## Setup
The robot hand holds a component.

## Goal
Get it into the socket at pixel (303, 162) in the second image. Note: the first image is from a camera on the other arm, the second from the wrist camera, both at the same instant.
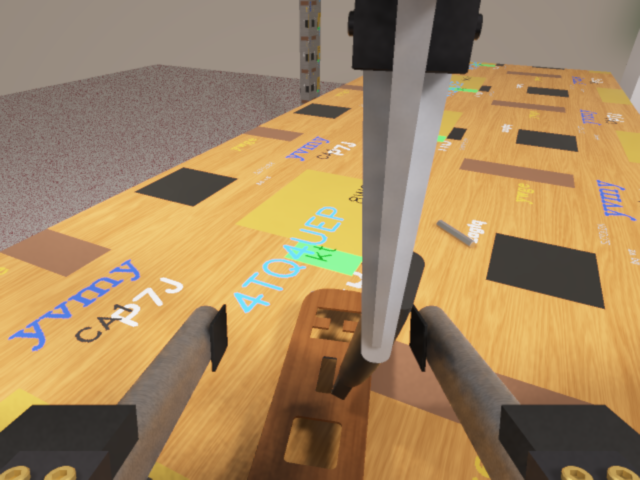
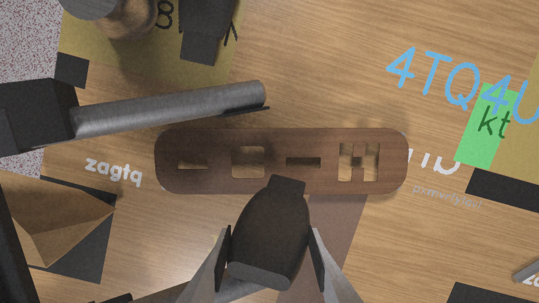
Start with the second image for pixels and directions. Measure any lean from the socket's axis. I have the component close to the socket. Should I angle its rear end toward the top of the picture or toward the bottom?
Top

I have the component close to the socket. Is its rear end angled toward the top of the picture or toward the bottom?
Bottom

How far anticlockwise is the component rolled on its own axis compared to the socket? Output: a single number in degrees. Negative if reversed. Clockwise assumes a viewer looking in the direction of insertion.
-11

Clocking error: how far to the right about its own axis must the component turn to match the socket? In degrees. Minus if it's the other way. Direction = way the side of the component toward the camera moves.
-11

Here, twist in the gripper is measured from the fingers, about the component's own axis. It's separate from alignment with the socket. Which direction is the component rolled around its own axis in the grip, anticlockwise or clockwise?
Clockwise

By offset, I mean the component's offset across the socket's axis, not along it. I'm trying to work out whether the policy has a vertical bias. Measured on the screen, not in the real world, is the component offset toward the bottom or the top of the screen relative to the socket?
Bottom

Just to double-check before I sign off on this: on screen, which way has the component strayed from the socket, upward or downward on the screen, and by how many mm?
Downward, 10.5 mm

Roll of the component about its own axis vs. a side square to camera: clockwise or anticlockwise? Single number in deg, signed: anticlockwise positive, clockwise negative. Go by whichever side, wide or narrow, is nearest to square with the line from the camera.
4

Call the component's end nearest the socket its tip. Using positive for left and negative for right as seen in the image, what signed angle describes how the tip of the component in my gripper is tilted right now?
-13°

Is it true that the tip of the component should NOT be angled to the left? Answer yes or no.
no

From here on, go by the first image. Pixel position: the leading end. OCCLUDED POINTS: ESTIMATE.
(344, 377)

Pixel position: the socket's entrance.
(326, 374)

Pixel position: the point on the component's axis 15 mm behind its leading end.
(353, 363)

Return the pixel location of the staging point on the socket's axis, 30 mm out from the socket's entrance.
(328, 332)

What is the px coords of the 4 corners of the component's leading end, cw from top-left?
(345, 355), (358, 361), (343, 400), (330, 393)

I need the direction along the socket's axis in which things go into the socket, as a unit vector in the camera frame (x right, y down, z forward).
[-0.01, 0.86, 0.52]

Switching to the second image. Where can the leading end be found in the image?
(288, 182)

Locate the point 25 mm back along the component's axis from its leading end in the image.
(281, 203)

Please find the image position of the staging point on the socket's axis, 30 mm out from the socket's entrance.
(308, 173)

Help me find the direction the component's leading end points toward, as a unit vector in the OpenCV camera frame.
[0.22, -0.43, 0.88]

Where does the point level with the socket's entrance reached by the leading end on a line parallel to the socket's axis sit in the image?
(286, 176)

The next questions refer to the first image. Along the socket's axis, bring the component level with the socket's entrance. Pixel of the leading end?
(343, 394)
